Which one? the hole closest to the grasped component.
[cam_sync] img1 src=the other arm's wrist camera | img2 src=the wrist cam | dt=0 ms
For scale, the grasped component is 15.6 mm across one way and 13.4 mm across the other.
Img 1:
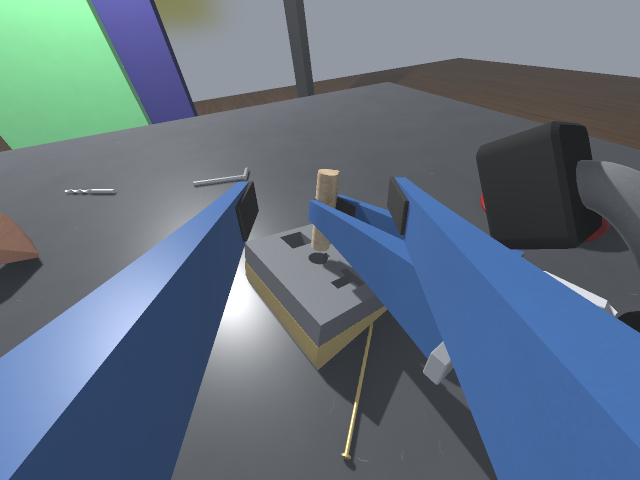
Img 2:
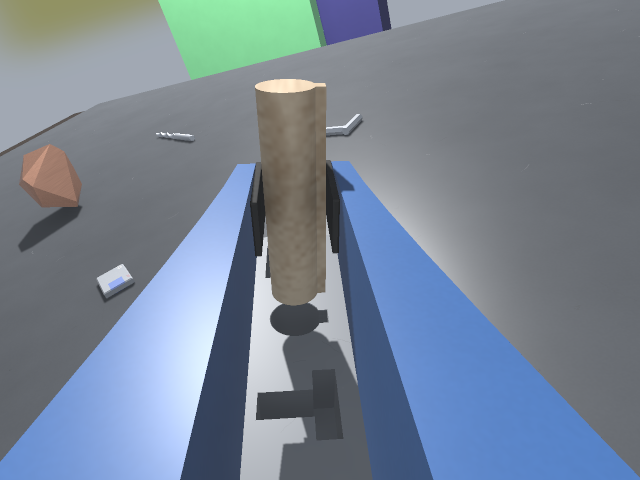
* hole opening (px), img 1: [318, 258]
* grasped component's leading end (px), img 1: [320, 246]
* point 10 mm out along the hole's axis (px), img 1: [319, 247]
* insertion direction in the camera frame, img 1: [-0.12, 0.87, 0.48]
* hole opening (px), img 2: [295, 317]
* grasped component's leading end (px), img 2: [294, 290]
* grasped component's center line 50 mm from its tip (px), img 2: [287, 119]
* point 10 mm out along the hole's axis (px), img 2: [294, 291]
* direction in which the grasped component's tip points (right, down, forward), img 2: [0.00, 0.85, 0.53]
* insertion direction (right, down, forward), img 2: [0.00, 0.85, 0.53]
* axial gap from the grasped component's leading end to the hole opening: 10.8 mm
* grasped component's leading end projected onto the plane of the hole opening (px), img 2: [296, 318]
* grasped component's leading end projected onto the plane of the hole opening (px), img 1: [319, 258]
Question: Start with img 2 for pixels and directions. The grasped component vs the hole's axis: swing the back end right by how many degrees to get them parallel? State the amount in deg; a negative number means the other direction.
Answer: 0
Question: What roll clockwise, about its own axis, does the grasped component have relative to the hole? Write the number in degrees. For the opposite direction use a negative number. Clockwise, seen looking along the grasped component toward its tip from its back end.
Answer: 0
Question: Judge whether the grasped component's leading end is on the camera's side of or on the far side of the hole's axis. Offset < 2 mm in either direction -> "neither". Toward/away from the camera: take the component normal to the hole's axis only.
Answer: neither
